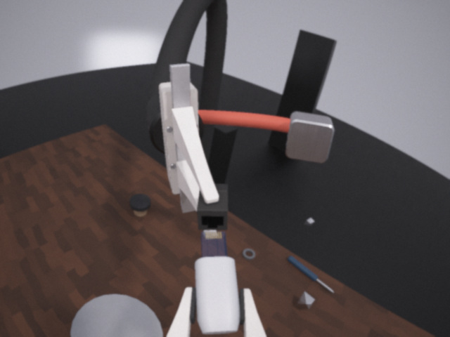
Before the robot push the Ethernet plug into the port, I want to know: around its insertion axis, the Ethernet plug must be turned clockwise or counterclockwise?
Counterclockwise

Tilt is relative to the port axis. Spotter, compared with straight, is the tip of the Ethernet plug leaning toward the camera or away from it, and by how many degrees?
Toward the camera, 14°

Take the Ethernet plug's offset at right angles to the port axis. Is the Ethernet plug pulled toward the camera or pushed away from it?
pulled

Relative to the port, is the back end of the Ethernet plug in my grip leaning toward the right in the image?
Yes

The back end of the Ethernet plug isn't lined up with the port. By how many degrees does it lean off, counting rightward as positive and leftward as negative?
+6°

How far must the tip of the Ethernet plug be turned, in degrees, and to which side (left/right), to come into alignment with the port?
6 degrees, right
